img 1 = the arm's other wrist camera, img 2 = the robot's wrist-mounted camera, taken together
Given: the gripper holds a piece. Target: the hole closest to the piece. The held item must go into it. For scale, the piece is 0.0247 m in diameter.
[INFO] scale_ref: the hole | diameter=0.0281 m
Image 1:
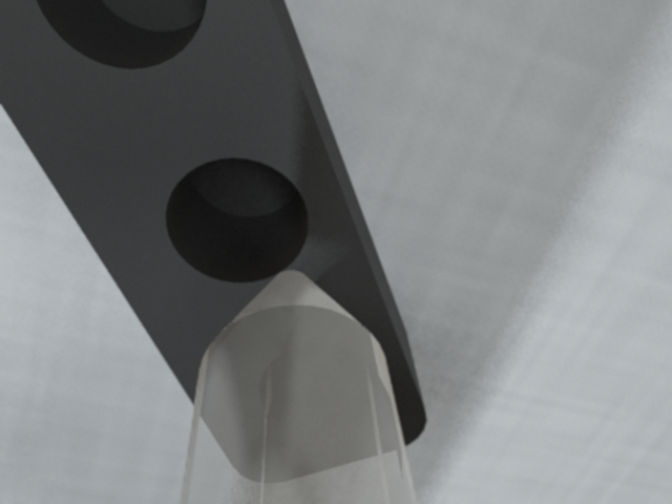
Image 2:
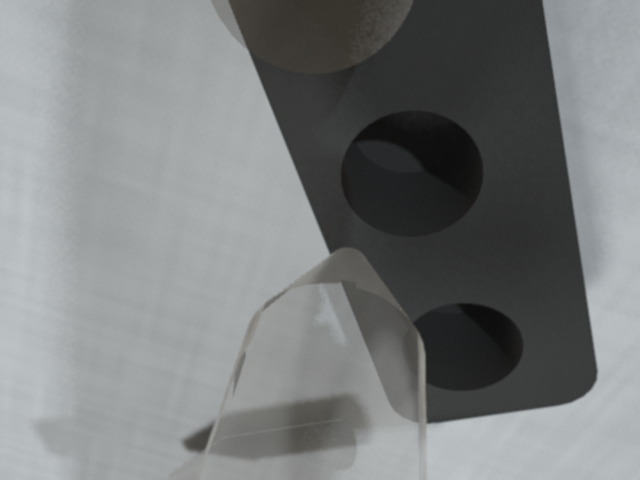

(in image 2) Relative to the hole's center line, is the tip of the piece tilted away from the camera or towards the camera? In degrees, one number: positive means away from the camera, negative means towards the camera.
0
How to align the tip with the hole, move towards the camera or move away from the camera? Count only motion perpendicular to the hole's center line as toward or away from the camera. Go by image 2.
Towards
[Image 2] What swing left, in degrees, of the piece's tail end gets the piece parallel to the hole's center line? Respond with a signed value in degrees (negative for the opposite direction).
-1
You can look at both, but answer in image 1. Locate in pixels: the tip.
(290,286)
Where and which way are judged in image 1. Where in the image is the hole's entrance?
(237,223)
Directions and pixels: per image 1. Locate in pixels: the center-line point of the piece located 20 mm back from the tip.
(293,369)
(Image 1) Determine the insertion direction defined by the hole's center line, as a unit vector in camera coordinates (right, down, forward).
[-0.06, -0.51, 0.86]
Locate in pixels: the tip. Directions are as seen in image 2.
(348,262)
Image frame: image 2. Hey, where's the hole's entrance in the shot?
(411,177)
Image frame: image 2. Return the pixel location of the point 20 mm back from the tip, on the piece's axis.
(335,344)
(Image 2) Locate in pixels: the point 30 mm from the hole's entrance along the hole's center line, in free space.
(414,265)
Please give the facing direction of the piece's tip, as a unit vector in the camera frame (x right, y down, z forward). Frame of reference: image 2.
[0.13, -0.54, 0.83]
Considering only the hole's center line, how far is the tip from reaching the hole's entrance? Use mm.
26.7 mm
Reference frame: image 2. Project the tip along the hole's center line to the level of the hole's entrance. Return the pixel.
(356,186)
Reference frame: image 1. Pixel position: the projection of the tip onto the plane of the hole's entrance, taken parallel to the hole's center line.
(291,210)
